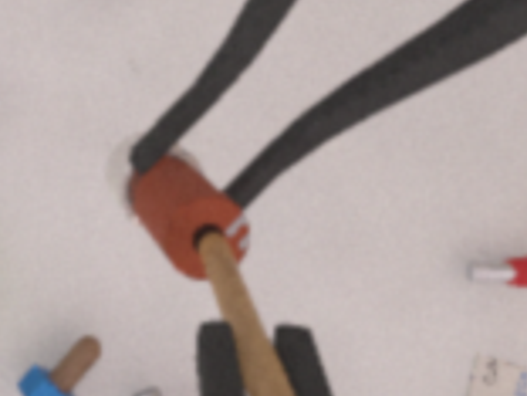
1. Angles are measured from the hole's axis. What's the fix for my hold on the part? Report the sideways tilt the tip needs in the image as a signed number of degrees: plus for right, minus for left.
-10°
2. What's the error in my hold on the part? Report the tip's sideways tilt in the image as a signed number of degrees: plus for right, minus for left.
10°
